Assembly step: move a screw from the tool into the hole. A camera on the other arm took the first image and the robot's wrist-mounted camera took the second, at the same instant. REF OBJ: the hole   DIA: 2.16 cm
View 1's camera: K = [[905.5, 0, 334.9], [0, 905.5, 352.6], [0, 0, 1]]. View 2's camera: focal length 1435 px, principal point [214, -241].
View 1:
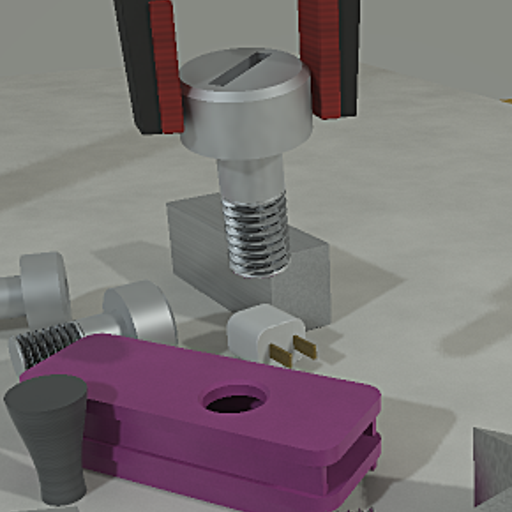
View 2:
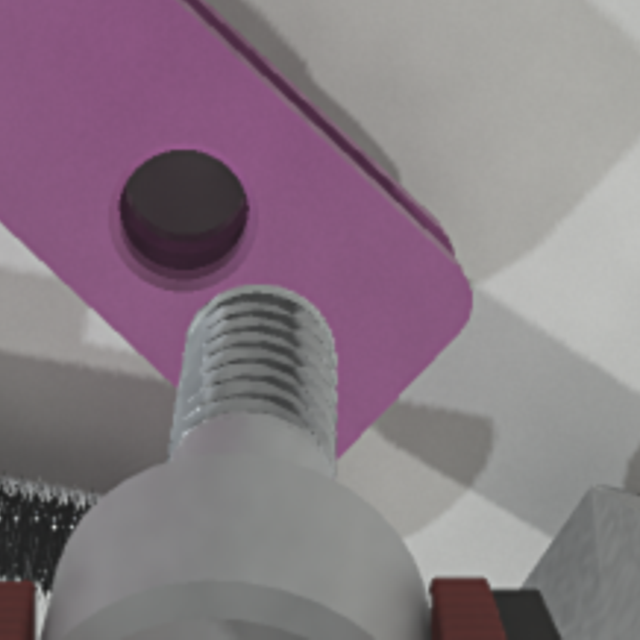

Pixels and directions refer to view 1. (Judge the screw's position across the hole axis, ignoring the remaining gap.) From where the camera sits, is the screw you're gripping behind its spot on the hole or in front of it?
Behind

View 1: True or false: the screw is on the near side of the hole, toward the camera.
False

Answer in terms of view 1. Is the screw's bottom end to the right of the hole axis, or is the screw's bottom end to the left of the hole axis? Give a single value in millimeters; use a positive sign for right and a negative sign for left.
11.5

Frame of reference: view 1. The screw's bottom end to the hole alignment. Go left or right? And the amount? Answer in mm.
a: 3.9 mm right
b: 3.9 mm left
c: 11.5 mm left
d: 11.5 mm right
c

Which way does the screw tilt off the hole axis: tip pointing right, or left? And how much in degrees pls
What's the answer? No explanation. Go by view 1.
2° right

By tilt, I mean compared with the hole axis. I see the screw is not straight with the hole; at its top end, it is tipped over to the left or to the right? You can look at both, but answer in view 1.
It is tipped to the left.

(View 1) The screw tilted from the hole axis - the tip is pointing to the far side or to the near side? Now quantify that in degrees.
12° to the far side

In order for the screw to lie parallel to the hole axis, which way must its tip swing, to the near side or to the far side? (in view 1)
near side

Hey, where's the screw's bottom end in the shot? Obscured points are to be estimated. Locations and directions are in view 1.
[260, 263]

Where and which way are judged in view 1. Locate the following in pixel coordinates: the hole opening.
[234, 395]

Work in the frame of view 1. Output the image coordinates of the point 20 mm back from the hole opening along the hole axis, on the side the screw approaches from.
[229, 341]

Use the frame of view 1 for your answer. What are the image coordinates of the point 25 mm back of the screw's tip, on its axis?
[252, 192]

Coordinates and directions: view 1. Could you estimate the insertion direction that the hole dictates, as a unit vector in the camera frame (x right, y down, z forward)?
[0.02, 0.90, 0.43]

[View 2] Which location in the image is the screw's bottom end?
[261, 348]

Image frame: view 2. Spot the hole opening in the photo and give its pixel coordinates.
[183, 217]

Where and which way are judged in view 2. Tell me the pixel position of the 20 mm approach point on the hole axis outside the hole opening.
[179, 263]

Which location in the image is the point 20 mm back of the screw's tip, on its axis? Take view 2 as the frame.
[253, 452]

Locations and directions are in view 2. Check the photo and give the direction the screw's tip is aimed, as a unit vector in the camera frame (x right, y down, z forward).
[0.08, -0.21, 0.97]

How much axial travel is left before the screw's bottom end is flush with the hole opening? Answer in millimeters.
45.8 mm

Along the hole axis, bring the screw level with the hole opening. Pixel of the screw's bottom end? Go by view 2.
[253, 226]

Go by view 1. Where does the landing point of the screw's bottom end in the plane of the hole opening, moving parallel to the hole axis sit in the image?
[268, 391]

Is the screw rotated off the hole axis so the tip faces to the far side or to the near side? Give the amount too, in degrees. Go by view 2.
11° to the near side

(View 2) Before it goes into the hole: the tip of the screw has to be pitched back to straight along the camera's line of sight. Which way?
Away from the lens
